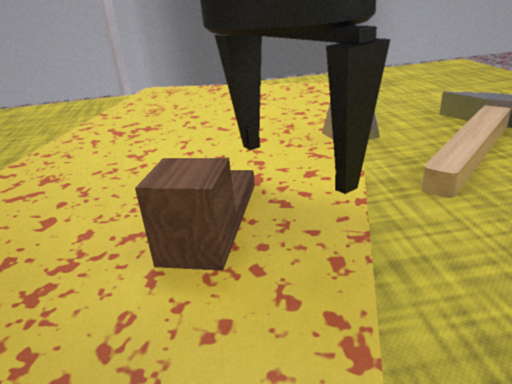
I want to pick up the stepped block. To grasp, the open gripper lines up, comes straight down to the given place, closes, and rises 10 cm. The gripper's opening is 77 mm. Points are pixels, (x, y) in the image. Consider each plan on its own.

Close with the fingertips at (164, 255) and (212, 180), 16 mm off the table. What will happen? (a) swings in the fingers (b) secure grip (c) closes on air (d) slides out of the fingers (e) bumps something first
b

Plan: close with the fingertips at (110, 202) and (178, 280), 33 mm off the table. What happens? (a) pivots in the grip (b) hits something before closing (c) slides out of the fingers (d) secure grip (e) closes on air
e

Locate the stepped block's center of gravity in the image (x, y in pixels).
(201, 207)

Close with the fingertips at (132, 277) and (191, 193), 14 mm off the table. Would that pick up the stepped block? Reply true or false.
true

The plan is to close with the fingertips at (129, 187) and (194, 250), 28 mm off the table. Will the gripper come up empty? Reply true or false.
true

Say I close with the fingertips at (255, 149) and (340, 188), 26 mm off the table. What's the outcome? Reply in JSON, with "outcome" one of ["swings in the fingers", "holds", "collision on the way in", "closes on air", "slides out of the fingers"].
{"outcome": "closes on air"}
